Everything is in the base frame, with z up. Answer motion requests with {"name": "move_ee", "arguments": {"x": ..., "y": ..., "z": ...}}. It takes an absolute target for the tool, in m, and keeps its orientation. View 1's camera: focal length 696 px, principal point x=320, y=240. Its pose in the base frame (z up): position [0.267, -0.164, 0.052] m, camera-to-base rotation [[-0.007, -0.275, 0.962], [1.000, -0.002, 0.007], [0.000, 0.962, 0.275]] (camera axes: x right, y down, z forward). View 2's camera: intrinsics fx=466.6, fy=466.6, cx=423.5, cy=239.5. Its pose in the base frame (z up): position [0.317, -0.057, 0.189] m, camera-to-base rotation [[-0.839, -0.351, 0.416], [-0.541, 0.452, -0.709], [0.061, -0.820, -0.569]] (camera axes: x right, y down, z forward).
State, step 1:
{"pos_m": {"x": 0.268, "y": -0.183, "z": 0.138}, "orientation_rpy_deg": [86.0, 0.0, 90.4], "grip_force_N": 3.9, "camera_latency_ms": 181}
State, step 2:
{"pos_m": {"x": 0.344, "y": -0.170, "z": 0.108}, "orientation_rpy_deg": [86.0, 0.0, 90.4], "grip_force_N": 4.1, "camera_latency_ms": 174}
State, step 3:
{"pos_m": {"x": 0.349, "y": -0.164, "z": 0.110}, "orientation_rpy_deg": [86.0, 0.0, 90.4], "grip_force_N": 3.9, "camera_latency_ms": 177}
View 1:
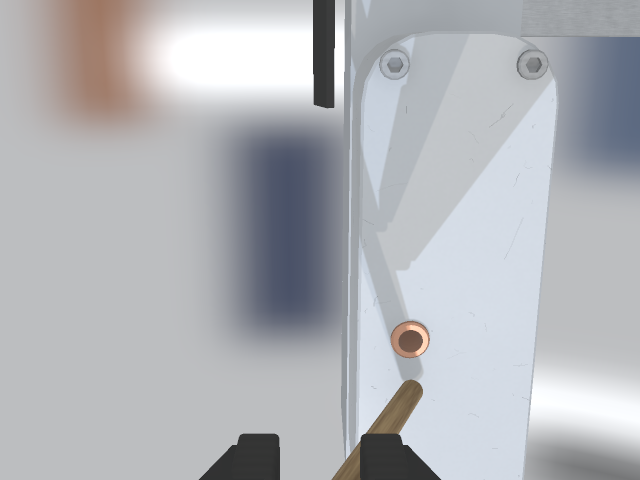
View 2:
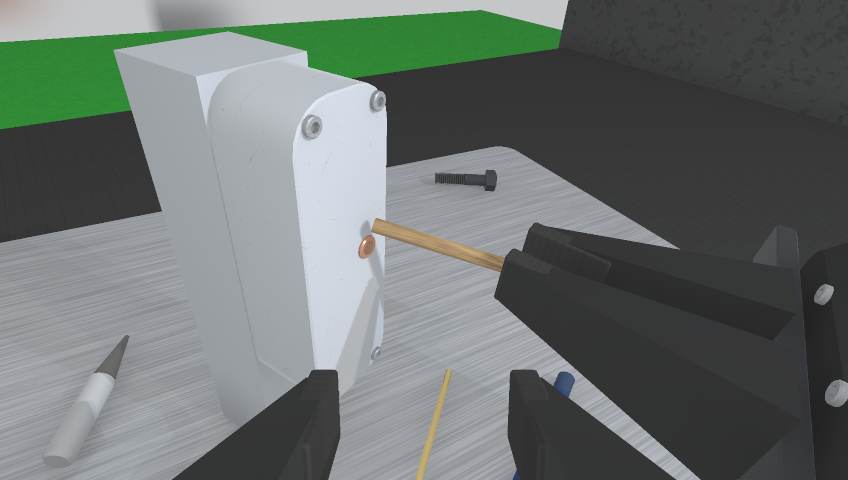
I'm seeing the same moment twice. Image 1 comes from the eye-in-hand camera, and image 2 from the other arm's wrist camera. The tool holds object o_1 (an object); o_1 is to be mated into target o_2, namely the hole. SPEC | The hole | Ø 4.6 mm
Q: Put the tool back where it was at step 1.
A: {"name": "move_ee", "arguments": {"x": 0.268, "y": -0.183, "z": 0.138}}
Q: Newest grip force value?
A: 3.9 N
